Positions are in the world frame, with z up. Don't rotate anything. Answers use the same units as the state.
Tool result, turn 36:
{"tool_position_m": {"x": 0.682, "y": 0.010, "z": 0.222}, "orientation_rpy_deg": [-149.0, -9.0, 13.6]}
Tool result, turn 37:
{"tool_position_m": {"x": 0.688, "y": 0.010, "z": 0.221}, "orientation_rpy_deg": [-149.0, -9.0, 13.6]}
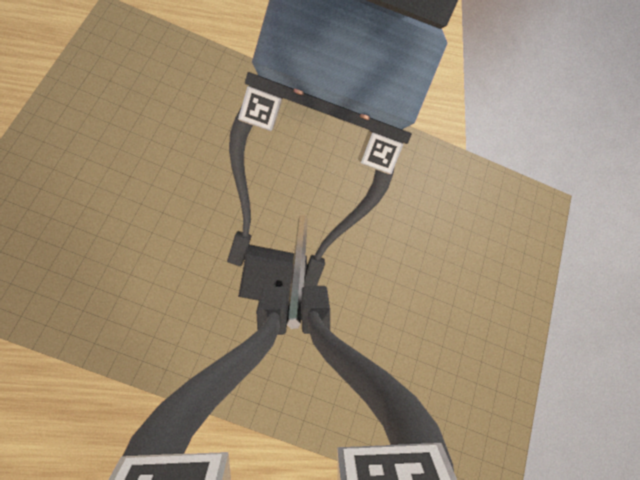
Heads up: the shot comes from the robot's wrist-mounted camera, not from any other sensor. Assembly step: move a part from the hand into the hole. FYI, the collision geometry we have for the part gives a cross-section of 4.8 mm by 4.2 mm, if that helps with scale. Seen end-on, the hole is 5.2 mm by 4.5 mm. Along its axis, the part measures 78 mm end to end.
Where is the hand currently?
{"x": 0.688, "y": 0.010, "z": 0.221}

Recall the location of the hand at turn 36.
{"x": 0.682, "y": 0.010, "z": 0.222}

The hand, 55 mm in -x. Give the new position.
{"x": 0.633, "y": 0.010, "z": 0.221}

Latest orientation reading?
[-149.0, -9.0, 13.6]
